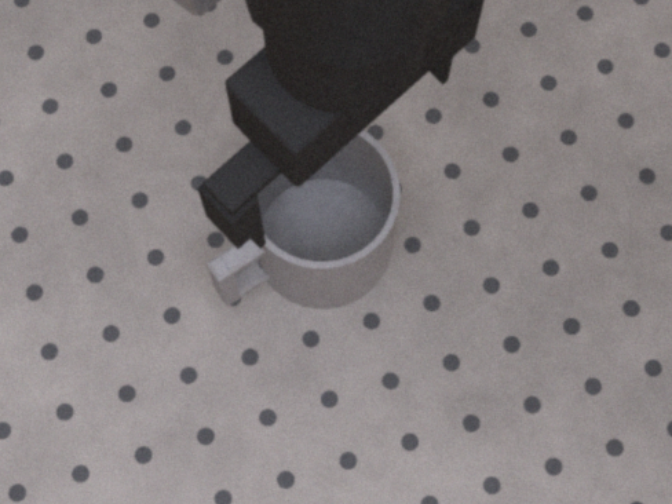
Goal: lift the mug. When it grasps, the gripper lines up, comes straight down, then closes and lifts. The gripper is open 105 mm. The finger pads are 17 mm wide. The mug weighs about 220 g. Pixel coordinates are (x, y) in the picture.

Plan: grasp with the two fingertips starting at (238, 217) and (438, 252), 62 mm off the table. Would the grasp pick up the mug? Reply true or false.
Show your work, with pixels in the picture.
Way in: clear.
The fingers overlap it by 29 mm from their tips.
Width at the pads: 76 mm
Once gripped, the pads press on it about 10° from head-on.
Weight: about 220 g
Center of mass: (313, 228), 11 mm horizontally from the middle of where it's gripped
The pads can hold that.
Answer: true
